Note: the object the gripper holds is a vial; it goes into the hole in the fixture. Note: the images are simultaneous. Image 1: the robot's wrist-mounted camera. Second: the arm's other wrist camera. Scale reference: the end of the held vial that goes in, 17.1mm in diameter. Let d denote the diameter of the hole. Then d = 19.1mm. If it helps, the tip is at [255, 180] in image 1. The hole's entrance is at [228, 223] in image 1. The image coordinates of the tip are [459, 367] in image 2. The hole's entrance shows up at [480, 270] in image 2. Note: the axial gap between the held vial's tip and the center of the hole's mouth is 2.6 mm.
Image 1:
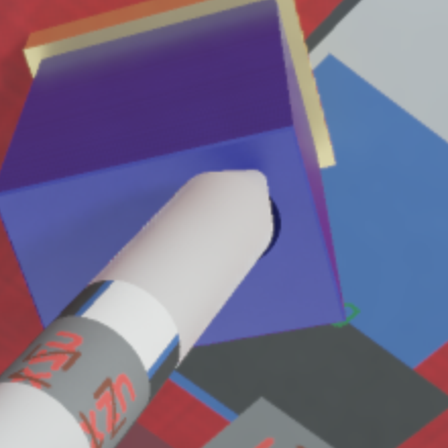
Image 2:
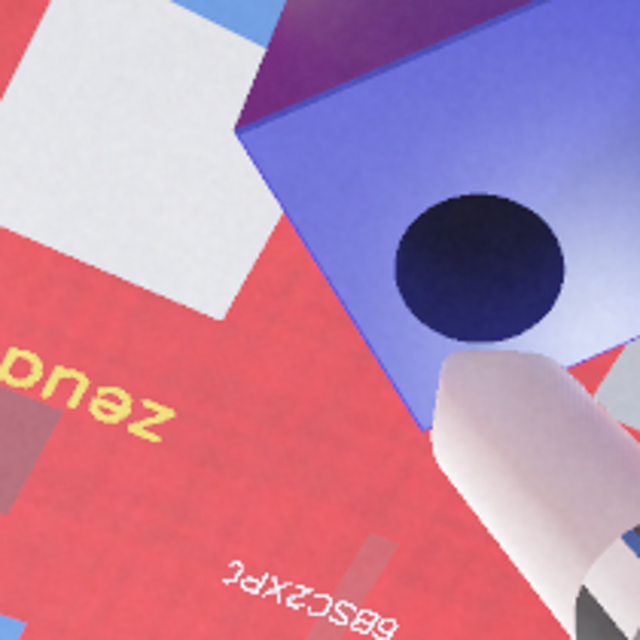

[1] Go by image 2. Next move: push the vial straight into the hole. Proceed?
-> Not yet. Tilt the vial's rear end 21 deg left and 4 deg to the far side, pivoting on its tip. Shift the vial 2 mm right and 11 mm to the near side. Then slide it straight in.
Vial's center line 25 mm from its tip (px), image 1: [201, 243]
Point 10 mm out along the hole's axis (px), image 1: [228, 252]
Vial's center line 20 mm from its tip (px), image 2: [523, 440]
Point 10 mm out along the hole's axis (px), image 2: [478, 308]
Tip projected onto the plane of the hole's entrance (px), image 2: [459, 356]
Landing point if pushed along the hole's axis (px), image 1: [254, 174]
